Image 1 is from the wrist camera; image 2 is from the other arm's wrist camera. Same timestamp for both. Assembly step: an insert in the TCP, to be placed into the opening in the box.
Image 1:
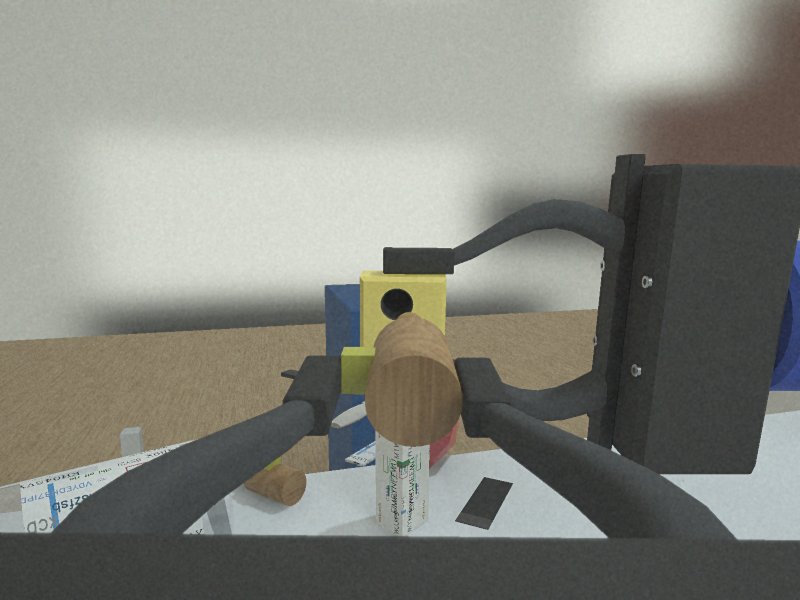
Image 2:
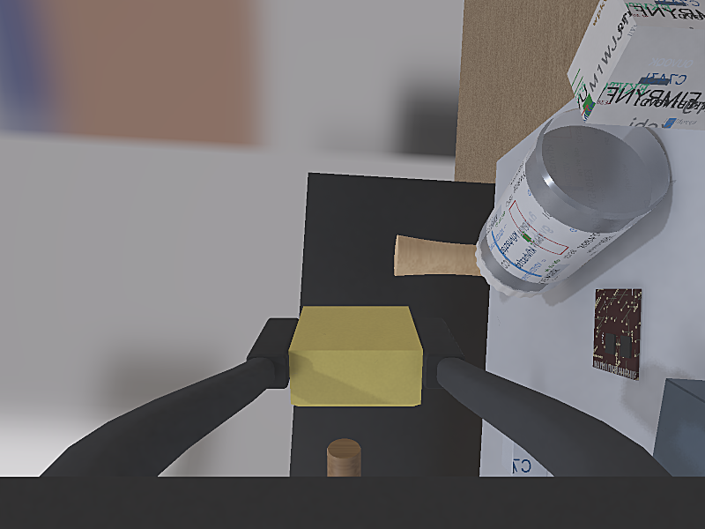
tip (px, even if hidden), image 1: (409,325)
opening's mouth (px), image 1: (396,304)
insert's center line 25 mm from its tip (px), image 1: (410,348)
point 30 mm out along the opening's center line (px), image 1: (396,325)
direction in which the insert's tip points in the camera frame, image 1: [-0.01, -0.23, 0.97]
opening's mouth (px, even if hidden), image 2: (335,374)
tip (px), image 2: (344,448)
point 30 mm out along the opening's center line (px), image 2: (336,464)
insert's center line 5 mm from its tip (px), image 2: (344,463)
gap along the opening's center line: 21.2 mm
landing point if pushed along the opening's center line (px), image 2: (343,382)
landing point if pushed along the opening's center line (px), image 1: (408,311)
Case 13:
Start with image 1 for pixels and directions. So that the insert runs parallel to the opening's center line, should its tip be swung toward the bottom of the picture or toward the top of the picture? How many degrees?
0°
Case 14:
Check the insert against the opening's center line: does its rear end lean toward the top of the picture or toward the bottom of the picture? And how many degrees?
0°
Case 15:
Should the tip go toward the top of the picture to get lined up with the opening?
yes
